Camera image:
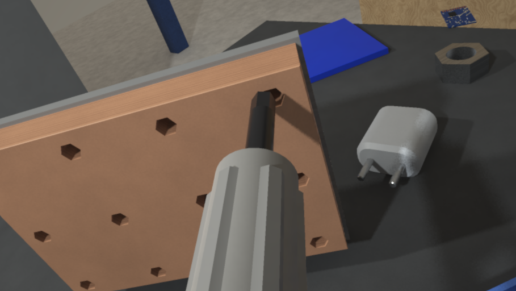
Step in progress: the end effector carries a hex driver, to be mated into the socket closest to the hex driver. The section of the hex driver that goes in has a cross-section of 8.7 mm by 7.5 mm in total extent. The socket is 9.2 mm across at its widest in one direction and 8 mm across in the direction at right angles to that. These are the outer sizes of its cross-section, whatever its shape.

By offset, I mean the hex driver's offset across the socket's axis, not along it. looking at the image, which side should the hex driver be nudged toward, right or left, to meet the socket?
right
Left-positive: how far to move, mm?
-3.3 mm
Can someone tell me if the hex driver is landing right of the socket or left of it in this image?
It's landing left of it.
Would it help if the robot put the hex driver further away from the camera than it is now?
Yes
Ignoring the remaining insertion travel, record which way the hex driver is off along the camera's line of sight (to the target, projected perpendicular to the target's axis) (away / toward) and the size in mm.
Toward, 2.6 mm
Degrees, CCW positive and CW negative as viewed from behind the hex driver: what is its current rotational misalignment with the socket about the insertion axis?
-18.1°
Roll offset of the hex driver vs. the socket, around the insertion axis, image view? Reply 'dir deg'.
cw 18.1
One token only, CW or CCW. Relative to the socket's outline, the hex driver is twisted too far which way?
CW
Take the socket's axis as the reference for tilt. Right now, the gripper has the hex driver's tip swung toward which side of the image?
Right
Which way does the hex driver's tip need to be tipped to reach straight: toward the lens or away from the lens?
Away from the lens, by 2.5°.
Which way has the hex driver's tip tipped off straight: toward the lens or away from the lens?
Toward the lens, by 2.5°.
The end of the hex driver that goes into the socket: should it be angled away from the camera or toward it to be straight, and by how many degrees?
Away from the camera, 2.5°
